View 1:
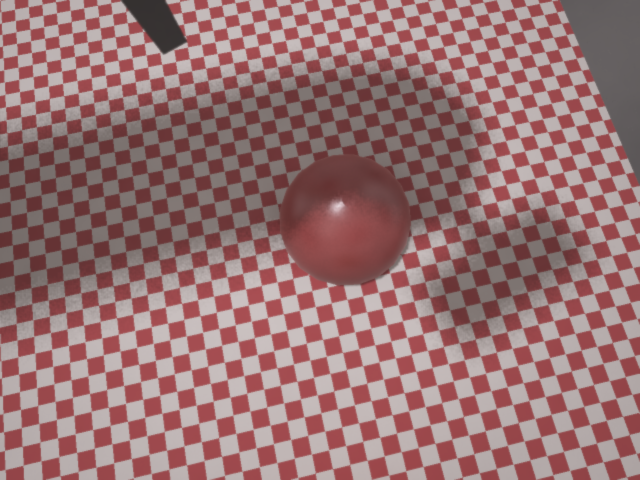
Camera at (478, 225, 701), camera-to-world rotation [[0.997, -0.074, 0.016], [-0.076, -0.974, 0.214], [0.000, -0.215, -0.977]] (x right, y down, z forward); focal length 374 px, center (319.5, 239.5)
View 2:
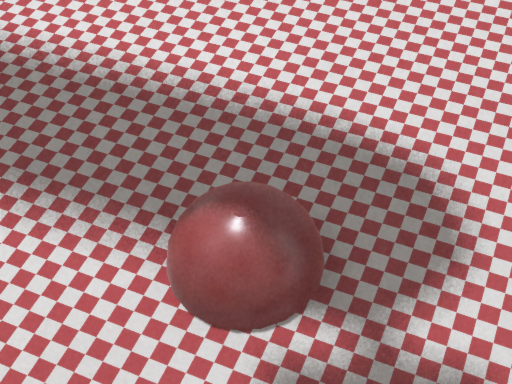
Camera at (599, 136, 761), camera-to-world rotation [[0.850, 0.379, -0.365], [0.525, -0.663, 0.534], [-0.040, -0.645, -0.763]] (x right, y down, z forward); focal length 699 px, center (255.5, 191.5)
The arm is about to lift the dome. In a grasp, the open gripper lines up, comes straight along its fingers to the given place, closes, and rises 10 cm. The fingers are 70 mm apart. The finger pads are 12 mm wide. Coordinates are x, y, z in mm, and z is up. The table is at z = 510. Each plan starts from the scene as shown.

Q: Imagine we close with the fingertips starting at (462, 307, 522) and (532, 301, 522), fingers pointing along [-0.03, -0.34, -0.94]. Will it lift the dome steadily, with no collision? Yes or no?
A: No

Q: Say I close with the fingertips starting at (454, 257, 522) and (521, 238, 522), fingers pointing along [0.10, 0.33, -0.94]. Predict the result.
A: It slips out as the fingers close.
